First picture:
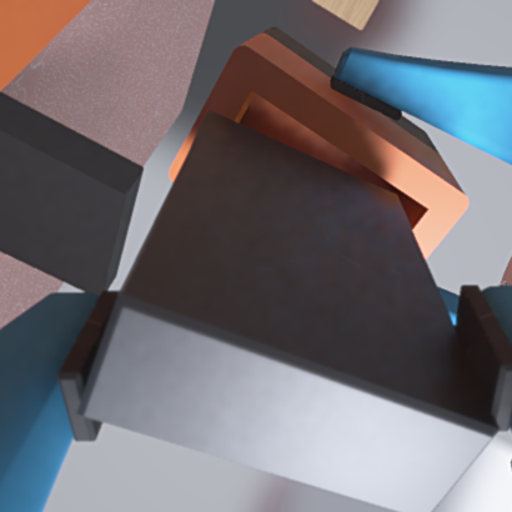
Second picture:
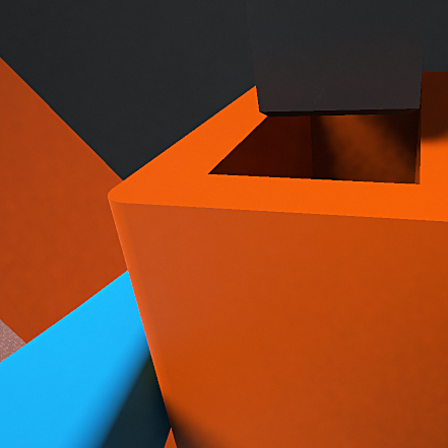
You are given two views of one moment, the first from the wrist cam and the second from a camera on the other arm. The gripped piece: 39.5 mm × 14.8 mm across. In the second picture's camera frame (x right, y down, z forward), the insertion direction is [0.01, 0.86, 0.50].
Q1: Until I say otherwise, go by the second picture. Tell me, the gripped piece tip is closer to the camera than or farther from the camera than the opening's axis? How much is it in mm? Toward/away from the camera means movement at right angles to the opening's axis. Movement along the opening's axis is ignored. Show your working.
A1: The second picture: tip at (341, 62), opening at (345, 112)
The first picture: tip at (291, 186), opening at (319, 189)
Let g be the gap along the axis, d the offset away from the second picture's camera, and s the offset to the right in the second picture
s ≈ -0.5 mm
In the second picture it looks 6.1 mm out along the axis: 0.97 g + 0.25 d = 6.1
In the first picture it looks -5.6 mm across the axis (right is positive): -0.94 d + 0.34 s = -5.6
Solving: g = 4.8 mm, d = 5.8 mm
Final answer: farther, 5.8 mm

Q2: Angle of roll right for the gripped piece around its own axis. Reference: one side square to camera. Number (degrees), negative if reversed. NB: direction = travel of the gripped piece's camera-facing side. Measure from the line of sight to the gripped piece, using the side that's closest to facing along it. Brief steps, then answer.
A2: Across its tip, its midline runs from (289, 63) to (394, 61)
Square to the camera, that would run from (289, 64) to (393, 61)
So it's rolled about 1° left
Final answer: -1

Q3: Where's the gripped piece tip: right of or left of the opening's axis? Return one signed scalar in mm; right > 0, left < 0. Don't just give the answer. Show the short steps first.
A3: Tip at (341, 62), opening at (345, 112)
Gap along the axis ≈ 4.8 mm
Pushed straight in, it lands at (341, 101)
Its miss has a component of 3.9 px left
Scale that way ≈ 7.9 px/mm
Offset = 3.9 / 7.9 = 0.5 mm
Final answer: -0.5

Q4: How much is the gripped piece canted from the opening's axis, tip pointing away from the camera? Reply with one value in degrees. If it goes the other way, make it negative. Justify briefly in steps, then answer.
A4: If it were straight, the gripped piece would be seen about 81° from end-on
It's seen about 76° from end-on
Its rear end leans 81 - 76 = 5° closer to the camera, so its tip points farther from the camera
Final answer: 5

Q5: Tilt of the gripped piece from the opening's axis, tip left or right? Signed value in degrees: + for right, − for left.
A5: 1

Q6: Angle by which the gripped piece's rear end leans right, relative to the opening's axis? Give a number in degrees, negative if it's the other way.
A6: -1

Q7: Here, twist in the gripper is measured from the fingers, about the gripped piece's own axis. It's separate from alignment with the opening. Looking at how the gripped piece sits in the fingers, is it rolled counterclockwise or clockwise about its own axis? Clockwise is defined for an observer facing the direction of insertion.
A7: clockwise

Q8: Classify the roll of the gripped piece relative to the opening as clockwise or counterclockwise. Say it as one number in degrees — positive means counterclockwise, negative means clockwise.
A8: 8
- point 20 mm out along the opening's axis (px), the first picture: (316, 222)
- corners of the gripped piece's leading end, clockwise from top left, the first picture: (211, 114), (391, 195), (360, 249), (188, 177)
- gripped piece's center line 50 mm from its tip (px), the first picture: (292, 322)
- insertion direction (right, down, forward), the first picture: [0.03, -0.47, 0.88]
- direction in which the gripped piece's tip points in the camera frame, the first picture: [-0.04, -0.51, 0.86]
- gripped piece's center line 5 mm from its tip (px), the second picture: (340, 19)
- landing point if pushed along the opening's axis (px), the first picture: (292, 179)
